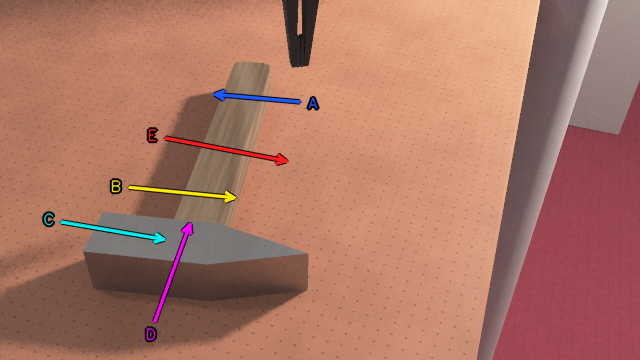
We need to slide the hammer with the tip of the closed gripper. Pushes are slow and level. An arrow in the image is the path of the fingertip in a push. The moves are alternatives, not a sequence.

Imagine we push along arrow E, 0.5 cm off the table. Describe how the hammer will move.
It slides, and turns clockwise by about 30° (seen from above).

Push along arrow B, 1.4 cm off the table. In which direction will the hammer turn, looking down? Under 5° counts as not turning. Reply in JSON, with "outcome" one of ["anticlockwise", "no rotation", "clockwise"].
{"outcome": "clockwise"}
